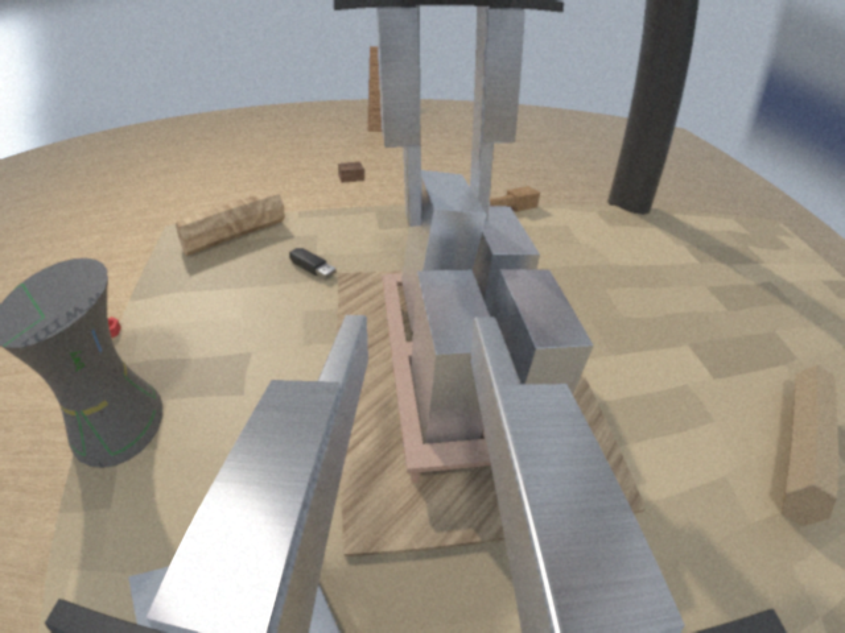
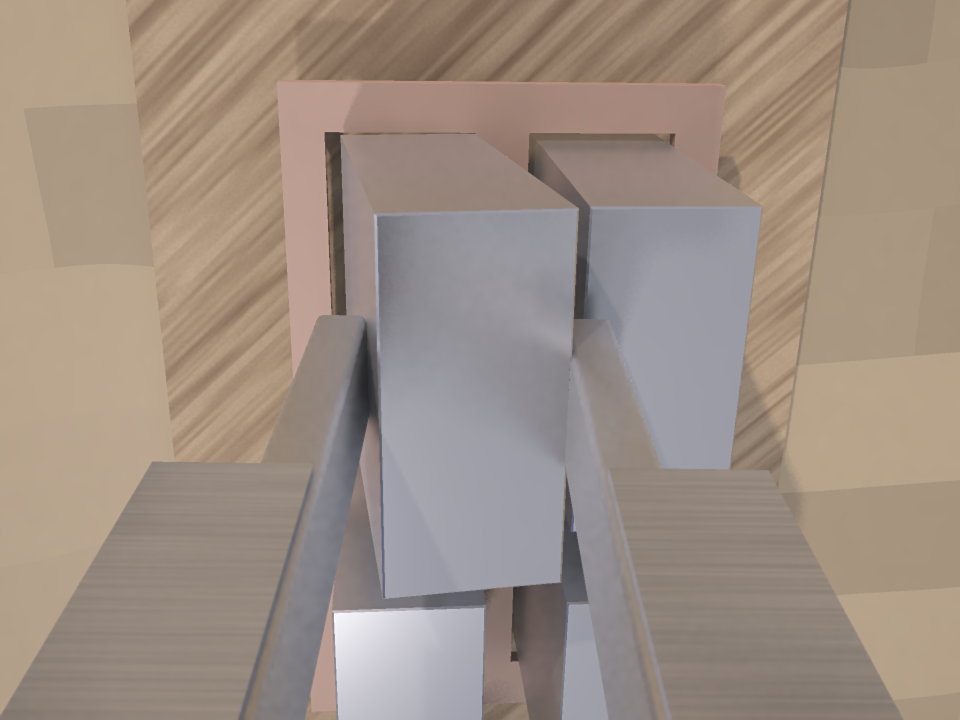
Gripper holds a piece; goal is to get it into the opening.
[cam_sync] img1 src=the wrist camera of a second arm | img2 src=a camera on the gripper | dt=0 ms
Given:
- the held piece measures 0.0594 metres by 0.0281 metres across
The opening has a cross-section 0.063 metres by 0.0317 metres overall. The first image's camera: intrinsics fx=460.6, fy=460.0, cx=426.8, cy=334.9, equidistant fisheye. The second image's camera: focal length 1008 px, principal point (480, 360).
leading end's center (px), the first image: (427, 303)
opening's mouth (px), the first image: (424, 308)
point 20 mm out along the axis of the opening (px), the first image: (426, 283)
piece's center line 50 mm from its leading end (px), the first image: (440, 236)
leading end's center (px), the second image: (409, 272)
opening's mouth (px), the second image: (402, 276)
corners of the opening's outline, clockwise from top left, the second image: (324, 132), (475, 132), (471, 404), (335, 407)
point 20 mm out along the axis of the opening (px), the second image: (403, 305)
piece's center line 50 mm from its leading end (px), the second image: (443, 345)
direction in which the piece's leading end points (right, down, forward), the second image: [-0.18, -0.34, 0.92]
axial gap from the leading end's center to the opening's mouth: 2.5 mm
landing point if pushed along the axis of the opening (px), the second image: (409, 268)
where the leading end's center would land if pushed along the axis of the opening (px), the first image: (426, 306)
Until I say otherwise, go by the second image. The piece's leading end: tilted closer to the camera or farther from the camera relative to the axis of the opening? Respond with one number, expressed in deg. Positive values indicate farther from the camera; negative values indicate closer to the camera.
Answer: 2
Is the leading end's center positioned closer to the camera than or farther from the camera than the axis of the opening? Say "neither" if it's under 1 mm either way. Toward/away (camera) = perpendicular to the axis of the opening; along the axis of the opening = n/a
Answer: closer
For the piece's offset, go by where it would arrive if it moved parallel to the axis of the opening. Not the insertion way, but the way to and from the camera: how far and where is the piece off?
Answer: 1.6 mm too close to the camera
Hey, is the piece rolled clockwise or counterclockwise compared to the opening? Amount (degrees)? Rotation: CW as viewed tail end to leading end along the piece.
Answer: 0°
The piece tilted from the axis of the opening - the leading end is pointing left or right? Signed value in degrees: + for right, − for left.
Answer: -6
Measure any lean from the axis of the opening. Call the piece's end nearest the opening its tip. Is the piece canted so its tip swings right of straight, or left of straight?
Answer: Left
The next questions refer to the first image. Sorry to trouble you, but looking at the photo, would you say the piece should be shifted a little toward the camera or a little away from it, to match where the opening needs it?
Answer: toward
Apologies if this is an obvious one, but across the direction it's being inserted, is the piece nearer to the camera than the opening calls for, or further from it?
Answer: further
